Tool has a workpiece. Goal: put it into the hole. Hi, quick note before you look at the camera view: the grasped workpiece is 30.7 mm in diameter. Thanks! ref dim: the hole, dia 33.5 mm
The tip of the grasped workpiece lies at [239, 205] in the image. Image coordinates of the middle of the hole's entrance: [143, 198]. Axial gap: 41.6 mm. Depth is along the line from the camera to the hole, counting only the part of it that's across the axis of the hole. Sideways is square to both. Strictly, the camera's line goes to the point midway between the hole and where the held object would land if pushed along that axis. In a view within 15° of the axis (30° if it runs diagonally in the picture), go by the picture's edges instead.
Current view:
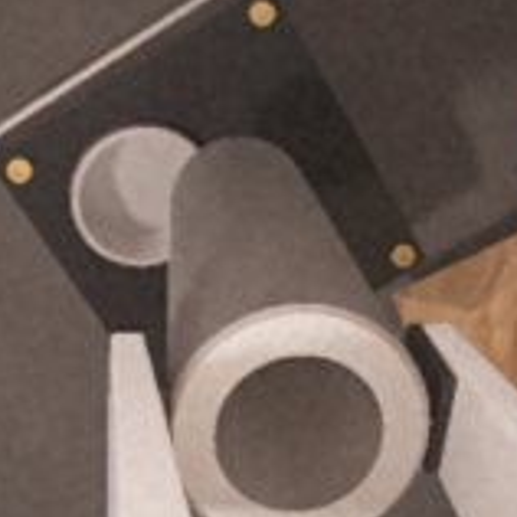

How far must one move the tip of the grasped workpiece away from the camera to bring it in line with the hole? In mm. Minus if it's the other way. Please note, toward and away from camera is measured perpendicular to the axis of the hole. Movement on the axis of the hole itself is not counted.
0.8

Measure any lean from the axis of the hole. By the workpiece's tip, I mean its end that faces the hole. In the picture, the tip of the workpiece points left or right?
right

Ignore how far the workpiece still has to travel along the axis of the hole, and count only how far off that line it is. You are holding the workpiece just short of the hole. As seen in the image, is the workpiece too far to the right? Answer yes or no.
Yes

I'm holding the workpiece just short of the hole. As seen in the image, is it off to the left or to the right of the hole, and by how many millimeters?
To the right, 19.1 mm

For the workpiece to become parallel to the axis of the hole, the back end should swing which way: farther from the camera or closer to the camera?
Farther

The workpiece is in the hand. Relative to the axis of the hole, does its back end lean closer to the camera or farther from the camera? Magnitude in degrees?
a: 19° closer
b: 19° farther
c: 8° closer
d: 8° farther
c
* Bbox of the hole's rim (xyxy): [78, 134, 207, 259]
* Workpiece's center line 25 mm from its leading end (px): [246, 230]
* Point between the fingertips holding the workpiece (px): [280, 371]
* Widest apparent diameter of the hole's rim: 130 px
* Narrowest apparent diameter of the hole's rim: 124 px
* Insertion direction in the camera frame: [0.00, -0.25, 0.97]
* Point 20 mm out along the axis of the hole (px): [153, 221]
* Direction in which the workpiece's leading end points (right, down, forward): [0.14, -0.17, 0.98]
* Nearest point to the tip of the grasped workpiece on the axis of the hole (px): [165, 249]
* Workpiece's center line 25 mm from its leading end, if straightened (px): [263, 240]
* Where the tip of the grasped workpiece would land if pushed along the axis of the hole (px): [207, 159]
